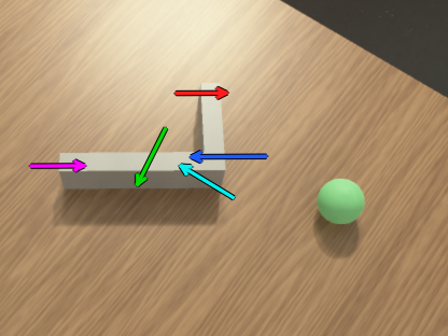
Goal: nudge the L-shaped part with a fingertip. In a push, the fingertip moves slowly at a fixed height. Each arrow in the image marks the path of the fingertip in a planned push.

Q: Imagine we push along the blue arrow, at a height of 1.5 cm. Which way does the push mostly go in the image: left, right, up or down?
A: left

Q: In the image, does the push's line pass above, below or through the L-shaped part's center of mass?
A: Through it

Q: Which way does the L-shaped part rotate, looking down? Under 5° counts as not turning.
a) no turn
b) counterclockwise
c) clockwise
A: a
